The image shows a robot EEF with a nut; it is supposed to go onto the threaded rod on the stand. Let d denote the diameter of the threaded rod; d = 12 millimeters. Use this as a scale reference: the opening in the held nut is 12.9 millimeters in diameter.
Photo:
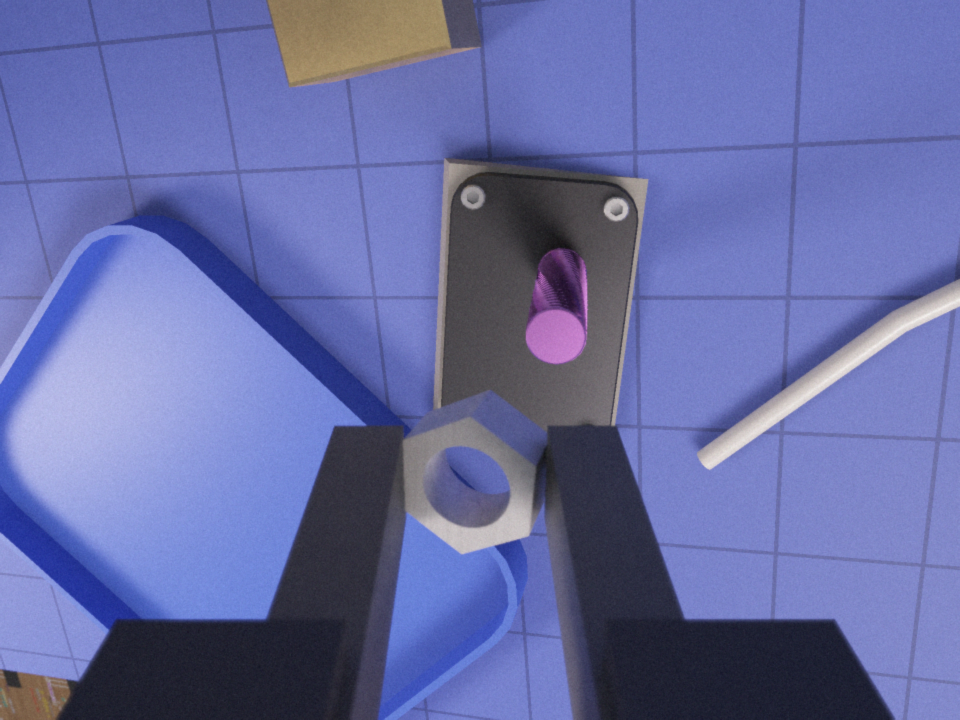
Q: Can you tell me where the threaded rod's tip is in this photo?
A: (555, 337)

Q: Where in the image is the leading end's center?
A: (486, 455)

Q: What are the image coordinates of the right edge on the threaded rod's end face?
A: (585, 341)

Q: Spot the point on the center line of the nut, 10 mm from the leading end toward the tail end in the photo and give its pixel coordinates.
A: (466, 487)

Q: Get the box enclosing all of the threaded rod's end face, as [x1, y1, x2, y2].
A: [525, 308, 586, 364]

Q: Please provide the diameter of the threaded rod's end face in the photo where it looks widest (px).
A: 60 px

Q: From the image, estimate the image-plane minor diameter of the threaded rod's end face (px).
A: 56 px

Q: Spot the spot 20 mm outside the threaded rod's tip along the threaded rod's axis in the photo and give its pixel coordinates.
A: (551, 377)

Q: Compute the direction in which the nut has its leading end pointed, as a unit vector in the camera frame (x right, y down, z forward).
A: [0.29, -0.34, 0.89]

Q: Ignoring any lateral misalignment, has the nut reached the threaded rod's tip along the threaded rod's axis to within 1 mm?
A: No

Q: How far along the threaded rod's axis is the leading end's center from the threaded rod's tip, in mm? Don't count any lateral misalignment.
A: 39.7 mm

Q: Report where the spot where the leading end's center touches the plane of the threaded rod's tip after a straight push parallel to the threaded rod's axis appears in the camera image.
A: (508, 359)

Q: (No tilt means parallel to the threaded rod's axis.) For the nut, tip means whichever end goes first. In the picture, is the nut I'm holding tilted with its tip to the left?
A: No

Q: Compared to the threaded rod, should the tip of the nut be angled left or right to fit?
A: Left.

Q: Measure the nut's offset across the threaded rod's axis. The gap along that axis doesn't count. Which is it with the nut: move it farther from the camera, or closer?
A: Move it closer to the camera, 6.2 mm.

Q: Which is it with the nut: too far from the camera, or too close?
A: Too far from the camera, 6.2 mm.

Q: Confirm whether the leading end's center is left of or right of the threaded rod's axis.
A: Left

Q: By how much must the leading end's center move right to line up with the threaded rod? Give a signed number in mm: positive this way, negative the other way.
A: +8.2
